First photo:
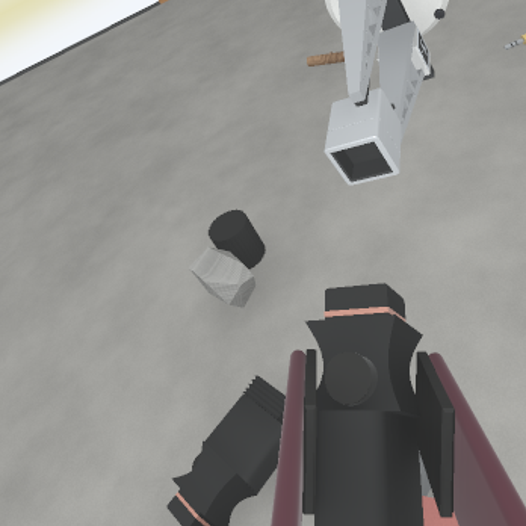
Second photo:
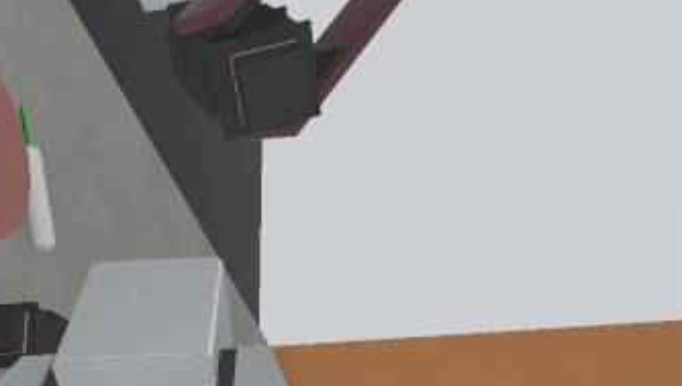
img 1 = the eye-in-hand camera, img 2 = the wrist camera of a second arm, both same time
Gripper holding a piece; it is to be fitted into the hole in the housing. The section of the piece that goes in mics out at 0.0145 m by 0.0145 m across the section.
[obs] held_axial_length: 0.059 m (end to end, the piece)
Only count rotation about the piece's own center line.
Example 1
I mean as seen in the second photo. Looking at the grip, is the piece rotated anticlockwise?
No

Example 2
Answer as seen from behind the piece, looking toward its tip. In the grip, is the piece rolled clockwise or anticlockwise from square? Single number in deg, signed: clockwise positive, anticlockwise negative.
-23
